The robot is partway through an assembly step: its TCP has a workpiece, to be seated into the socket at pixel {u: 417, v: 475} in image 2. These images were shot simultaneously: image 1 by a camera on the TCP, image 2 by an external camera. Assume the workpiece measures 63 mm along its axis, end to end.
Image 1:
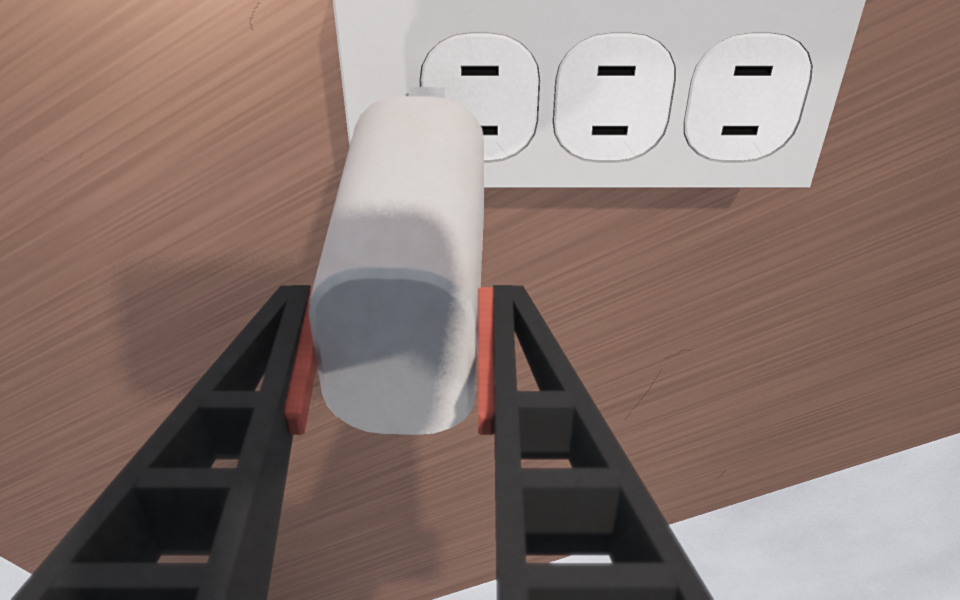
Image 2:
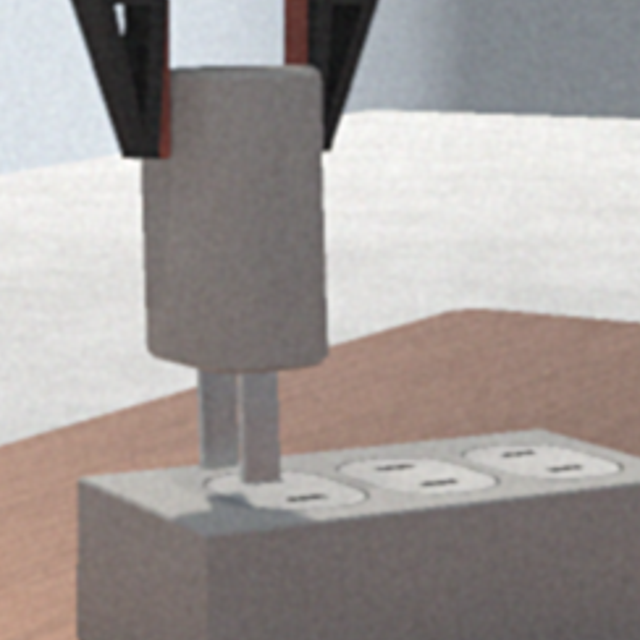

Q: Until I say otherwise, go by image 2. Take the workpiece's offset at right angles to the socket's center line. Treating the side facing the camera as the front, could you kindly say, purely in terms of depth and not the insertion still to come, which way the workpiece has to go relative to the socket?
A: Toward the back

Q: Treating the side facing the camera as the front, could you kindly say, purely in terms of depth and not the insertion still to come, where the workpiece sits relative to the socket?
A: In front of it

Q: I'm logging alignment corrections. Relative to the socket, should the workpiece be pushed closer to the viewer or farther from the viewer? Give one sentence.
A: It should be pushed farther from the viewer.

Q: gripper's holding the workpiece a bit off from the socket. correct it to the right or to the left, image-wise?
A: to the right

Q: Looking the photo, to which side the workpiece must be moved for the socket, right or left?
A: Right

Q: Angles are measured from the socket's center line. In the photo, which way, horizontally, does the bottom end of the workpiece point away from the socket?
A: Right

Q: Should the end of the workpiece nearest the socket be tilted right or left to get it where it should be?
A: left
